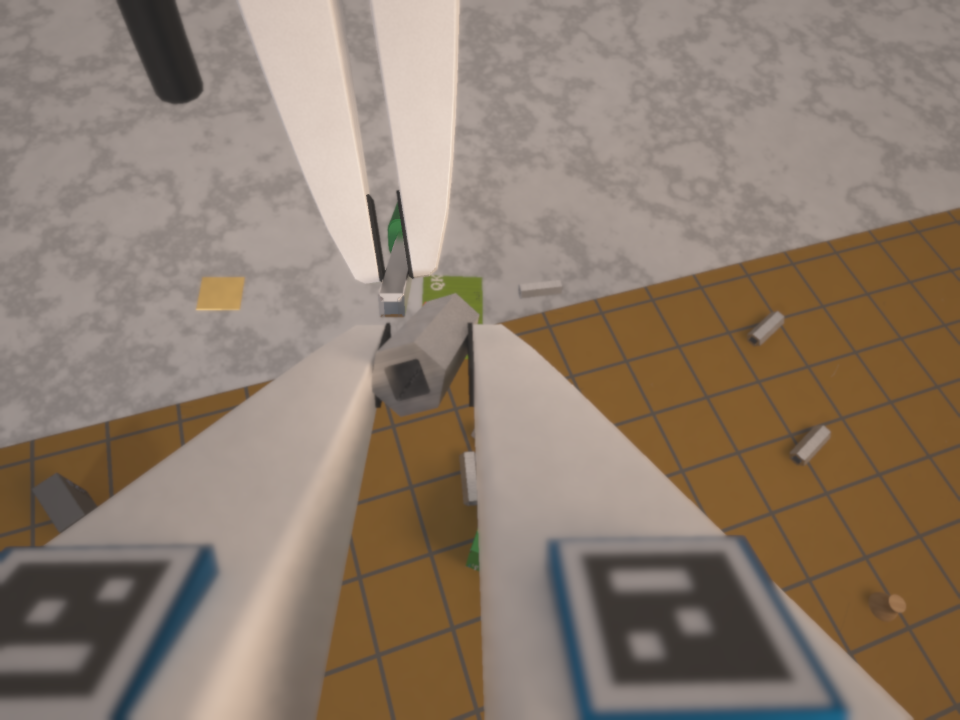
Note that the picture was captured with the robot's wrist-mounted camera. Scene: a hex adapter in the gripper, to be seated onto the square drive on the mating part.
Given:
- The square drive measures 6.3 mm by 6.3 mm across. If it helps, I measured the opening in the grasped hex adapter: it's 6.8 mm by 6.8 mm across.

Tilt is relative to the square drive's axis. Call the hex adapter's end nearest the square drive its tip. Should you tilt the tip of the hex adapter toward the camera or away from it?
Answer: toward

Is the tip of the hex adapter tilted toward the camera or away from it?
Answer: away

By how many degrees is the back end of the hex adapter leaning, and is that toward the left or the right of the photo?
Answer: 12°, toward the left.

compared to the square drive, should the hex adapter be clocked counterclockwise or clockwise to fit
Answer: clockwise

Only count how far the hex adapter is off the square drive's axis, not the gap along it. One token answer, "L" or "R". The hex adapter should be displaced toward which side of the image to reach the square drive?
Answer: L

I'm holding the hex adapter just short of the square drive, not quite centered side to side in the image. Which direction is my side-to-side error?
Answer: Rightward.
